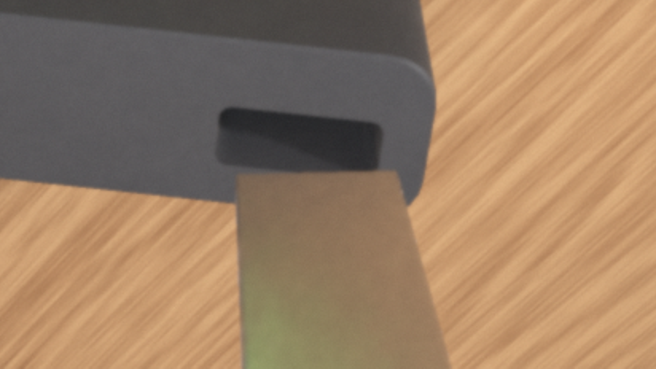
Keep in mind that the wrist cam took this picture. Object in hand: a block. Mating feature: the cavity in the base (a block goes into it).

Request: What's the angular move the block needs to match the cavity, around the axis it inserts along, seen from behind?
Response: 6 degrees clockwise
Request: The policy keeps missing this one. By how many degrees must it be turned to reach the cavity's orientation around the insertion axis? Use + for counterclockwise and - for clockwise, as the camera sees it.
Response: -6°
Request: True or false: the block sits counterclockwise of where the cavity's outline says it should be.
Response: True.
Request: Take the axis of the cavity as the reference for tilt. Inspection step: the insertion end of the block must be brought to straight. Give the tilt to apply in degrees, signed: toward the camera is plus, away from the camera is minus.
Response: 3°
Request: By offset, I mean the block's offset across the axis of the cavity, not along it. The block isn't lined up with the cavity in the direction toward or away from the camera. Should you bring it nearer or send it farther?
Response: Farther
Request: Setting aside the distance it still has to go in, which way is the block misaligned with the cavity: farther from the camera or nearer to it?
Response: Nearer
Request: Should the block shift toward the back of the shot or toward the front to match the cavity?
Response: Toward the back
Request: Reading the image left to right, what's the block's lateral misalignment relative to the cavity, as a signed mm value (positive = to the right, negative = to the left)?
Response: +1.9 mm
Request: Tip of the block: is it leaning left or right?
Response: Left.
